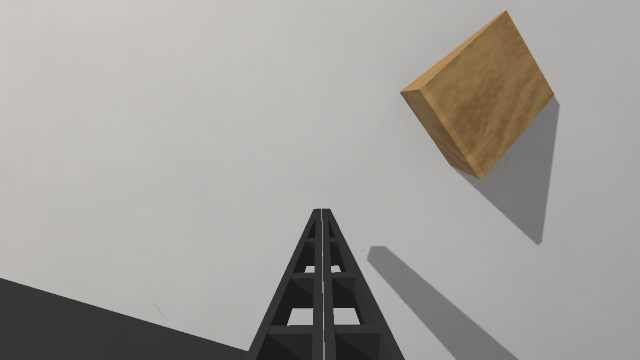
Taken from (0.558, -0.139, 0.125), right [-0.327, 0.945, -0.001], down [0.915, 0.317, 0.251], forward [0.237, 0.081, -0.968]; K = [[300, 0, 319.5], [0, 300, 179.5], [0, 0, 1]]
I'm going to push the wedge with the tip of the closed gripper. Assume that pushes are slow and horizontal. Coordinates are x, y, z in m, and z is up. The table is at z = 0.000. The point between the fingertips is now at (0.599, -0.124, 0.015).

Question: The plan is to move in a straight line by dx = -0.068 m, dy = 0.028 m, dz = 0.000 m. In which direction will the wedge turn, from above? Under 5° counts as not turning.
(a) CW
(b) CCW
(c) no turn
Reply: a

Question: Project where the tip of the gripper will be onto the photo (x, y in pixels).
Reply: (463, 68)
